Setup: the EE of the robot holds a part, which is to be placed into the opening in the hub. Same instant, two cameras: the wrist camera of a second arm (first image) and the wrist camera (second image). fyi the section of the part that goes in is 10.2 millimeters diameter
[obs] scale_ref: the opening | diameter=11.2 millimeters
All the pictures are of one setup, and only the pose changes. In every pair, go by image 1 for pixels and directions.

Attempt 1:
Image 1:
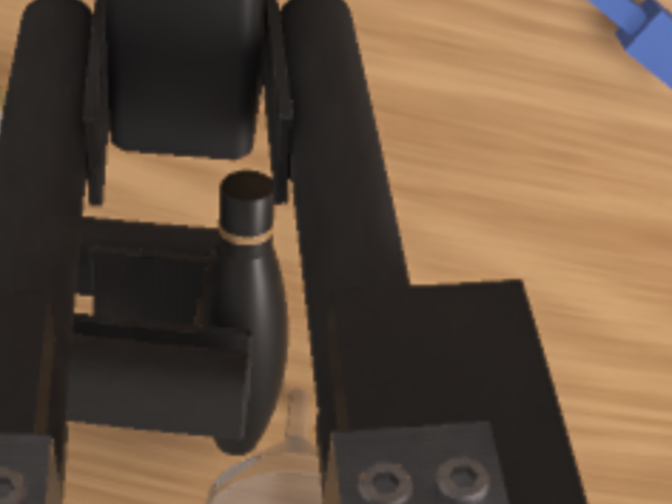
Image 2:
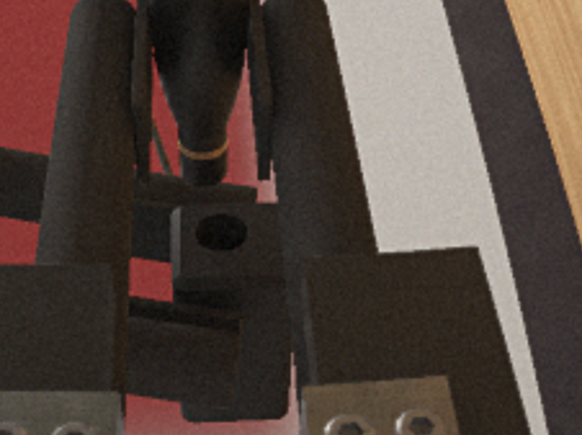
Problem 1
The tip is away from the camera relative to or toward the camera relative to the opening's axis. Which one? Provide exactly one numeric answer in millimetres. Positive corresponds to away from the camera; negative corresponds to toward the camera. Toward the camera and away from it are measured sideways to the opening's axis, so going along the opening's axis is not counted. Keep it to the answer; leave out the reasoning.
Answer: -4

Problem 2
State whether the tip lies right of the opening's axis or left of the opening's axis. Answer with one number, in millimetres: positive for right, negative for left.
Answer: +9

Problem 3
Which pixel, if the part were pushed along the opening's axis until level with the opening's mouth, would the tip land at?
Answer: (249, 144)

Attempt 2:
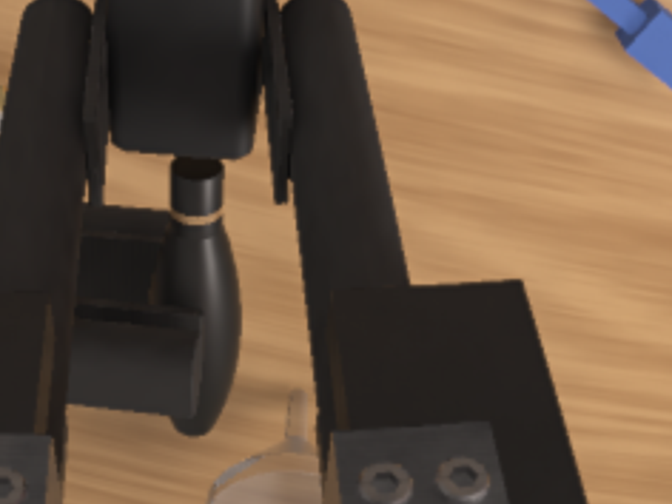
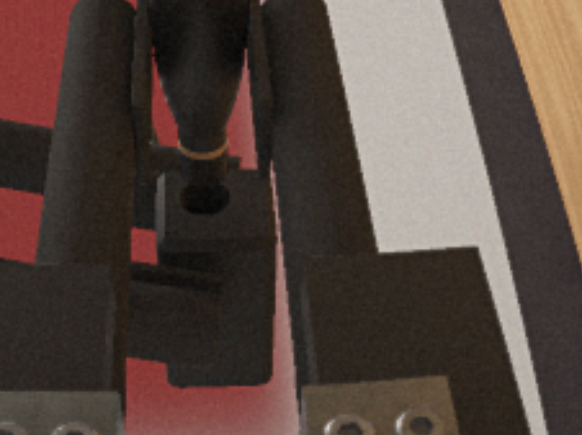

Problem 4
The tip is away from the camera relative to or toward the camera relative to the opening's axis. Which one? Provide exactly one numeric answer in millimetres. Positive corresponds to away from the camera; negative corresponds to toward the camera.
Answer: 0

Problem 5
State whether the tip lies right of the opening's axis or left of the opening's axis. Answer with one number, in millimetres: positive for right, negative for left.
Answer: 0

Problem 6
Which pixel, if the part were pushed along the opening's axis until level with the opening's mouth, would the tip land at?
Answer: (197, 130)
